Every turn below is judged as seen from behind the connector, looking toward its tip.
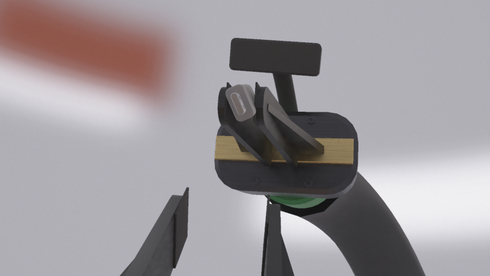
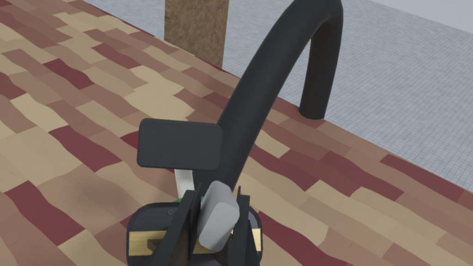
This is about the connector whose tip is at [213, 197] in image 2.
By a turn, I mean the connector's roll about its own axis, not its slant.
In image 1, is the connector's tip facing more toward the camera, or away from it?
Toward
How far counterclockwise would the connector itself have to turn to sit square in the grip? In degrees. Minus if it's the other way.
23
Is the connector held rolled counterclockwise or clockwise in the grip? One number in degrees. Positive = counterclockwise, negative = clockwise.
-23
